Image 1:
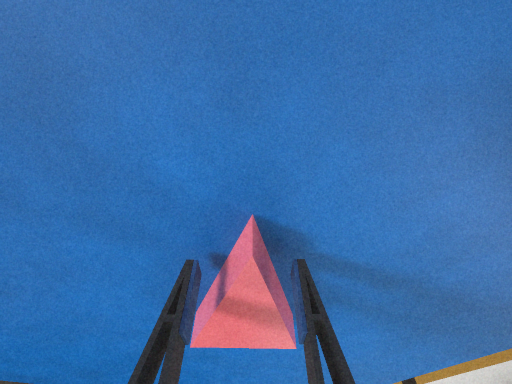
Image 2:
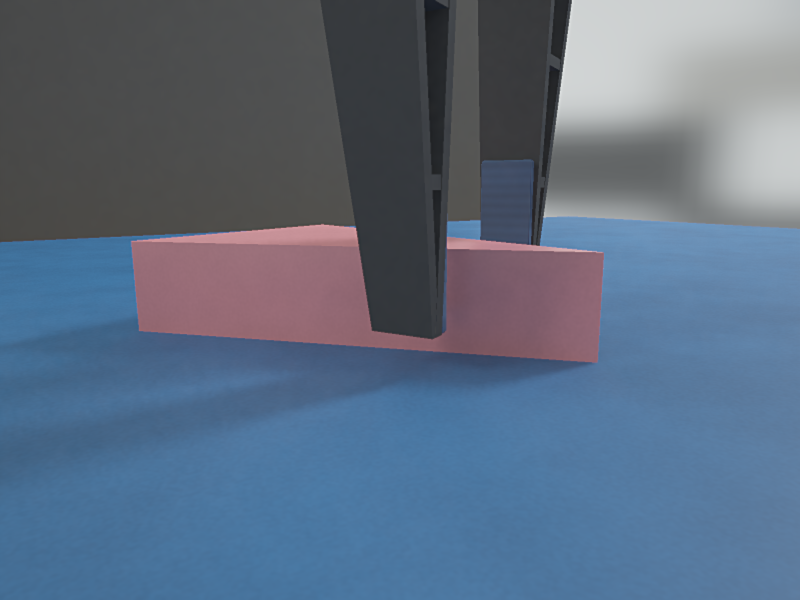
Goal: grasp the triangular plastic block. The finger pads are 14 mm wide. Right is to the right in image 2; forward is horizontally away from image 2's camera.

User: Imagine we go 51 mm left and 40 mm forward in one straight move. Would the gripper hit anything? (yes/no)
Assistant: yes
